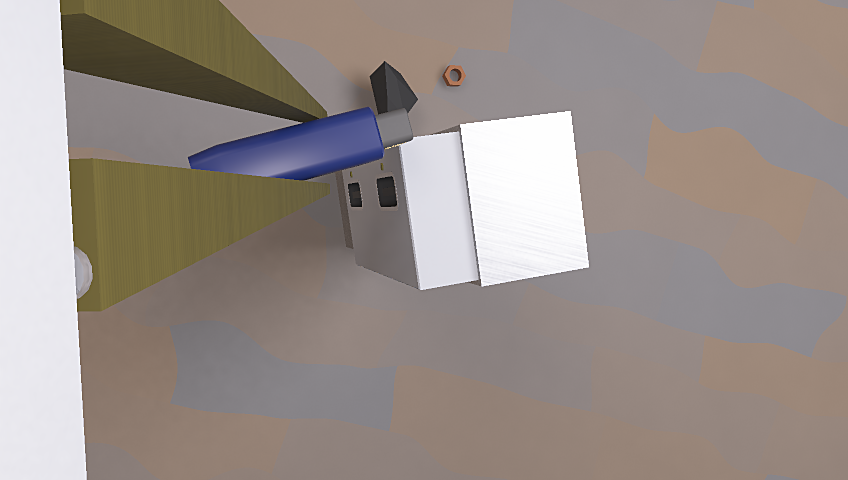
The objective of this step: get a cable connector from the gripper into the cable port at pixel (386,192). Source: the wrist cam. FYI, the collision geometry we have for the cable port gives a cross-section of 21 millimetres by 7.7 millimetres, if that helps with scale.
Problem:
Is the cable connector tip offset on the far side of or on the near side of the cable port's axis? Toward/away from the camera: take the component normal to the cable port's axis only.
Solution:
near side
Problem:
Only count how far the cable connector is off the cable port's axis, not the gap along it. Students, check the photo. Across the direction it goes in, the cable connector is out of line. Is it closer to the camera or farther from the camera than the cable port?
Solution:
Closer
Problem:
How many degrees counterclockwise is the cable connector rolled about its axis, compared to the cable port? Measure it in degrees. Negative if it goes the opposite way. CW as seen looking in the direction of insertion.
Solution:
0
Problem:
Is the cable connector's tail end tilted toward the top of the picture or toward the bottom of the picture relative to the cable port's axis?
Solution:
down
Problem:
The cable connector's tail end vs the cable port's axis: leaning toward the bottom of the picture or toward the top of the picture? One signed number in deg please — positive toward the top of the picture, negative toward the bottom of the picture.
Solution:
-8
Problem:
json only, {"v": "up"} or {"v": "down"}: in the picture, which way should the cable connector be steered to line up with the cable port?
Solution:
{"v": "down"}
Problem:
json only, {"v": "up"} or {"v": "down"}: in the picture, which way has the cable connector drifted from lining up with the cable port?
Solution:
{"v": "up"}
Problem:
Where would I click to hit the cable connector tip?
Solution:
(399, 128)
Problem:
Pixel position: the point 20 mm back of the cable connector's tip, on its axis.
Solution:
(312, 151)
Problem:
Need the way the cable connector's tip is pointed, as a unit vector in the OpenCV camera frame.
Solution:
[0.93, -0.28, 0.24]
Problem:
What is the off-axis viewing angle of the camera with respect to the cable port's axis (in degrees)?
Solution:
77
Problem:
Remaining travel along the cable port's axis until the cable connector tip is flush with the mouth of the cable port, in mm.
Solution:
1.5 mm
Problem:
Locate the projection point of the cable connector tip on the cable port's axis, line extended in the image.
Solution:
(380, 192)
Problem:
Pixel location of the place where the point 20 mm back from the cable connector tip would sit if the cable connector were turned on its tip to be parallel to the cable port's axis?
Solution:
(310, 139)
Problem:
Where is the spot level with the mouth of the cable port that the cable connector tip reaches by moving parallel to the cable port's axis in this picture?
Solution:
(405, 127)
